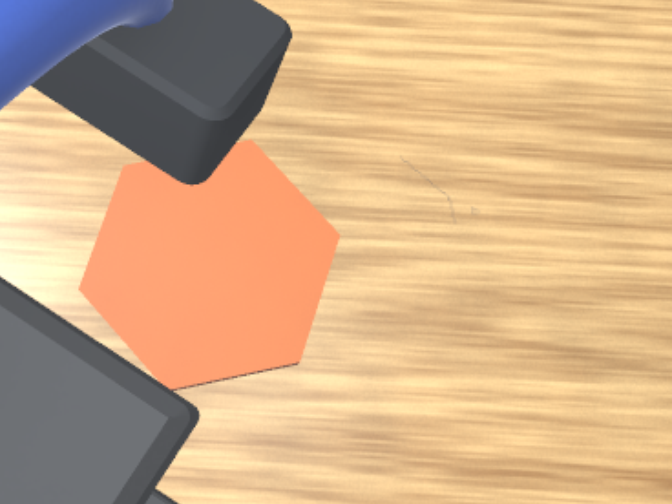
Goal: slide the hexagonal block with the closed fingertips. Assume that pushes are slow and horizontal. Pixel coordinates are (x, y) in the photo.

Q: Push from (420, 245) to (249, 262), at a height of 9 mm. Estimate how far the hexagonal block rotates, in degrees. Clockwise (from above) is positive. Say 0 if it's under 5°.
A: 0

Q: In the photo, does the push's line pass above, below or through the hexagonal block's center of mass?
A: Through it

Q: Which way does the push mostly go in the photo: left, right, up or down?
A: left
